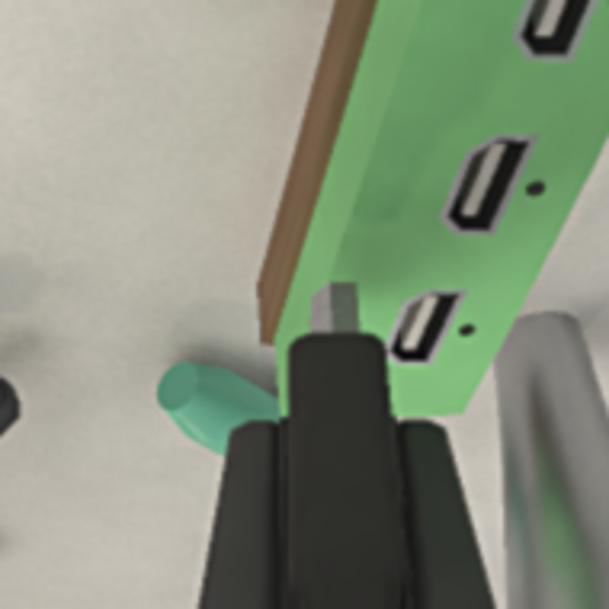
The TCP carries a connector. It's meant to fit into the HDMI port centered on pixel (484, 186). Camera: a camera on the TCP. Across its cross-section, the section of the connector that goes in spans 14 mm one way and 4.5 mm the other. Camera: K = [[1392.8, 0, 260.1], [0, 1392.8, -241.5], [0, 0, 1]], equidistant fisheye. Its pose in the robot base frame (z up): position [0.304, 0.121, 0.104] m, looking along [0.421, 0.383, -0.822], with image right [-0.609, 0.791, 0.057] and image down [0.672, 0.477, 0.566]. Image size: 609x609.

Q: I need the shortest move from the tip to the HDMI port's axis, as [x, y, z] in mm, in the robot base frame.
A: [-19.5, 4.5, 0.0]
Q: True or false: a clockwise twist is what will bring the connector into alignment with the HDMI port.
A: True
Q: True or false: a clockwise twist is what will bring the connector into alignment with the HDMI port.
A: True
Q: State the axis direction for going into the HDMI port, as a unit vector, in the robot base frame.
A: [0.00, 0.00, -1.00]
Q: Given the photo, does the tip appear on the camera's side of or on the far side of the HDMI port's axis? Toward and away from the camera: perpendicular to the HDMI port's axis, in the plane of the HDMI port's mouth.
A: Far side
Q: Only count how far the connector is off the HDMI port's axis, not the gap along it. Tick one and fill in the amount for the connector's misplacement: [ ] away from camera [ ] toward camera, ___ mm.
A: Away from camera, 10.0 mm
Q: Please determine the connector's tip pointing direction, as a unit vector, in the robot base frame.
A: [0.15, 0.19, -0.97]
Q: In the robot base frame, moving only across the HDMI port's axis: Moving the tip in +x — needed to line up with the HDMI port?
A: No
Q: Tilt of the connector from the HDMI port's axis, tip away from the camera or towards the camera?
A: Away
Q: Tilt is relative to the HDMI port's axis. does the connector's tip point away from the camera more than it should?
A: yes
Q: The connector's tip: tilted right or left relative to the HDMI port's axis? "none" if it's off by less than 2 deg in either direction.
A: none
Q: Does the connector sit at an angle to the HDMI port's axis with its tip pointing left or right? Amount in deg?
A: Right, 1 deg
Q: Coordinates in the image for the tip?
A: [331, 330]
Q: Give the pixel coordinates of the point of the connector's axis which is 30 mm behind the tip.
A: [342, 565]
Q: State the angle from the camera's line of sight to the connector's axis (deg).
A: 45 deg
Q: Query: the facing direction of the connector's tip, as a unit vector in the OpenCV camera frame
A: [0.01, -0.36, 0.93]
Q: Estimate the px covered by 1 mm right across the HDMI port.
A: 10.1
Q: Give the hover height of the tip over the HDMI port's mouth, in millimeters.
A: 7.7 mm
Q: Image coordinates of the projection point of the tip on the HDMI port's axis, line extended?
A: [497, 248]
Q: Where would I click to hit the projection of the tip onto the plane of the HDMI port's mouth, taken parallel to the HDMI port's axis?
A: [325, 269]
